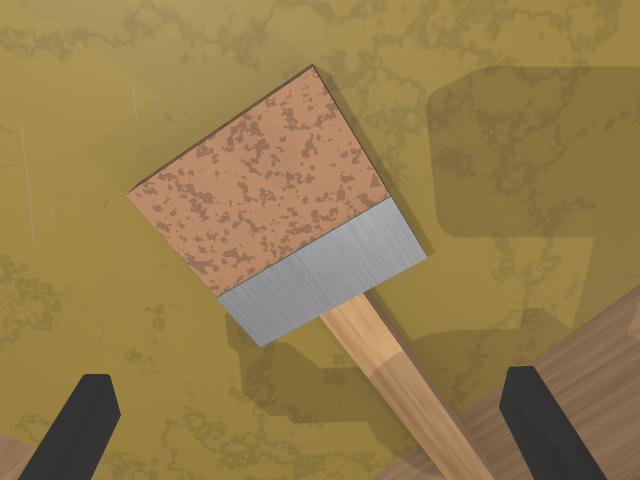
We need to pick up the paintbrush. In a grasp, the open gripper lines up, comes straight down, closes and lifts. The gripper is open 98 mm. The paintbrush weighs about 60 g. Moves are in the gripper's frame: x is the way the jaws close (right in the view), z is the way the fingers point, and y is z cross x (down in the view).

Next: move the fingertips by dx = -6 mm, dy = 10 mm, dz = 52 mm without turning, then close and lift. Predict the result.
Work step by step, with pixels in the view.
Open fingertips: (161, 306) and (427, 303)
Their height above the table: 7 mm
Way in: clear.
The fingers overlap it by 6 mm from their tips.
Width at the pads: 58 mm
Once gripped, the pads press on it about 20° from head-on.
Weight: about 60 g
Center of mass: (337, 292), 11 mm horizontally from the middle of where it's gripped
The pads can hold that.
Answer: It's held firmly, and lifts cleanly.

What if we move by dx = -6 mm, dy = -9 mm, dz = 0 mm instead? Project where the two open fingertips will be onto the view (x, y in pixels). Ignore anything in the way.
(83, 367) and (484, 360)

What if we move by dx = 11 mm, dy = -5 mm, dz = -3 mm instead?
(155, 385) and (556, 377)

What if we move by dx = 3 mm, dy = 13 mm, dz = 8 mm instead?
(148, 407) and (496, 400)

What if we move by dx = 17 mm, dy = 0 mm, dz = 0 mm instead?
(183, 393) and (566, 386)

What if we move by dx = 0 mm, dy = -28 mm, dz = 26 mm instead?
(131, 249) and (484, 245)

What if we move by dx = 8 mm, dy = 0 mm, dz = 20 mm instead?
(170, 342) and (502, 337)

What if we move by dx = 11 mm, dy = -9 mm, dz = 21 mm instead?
(177, 314) and (516, 309)

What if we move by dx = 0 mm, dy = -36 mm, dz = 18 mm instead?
(114, 236) and (500, 232)
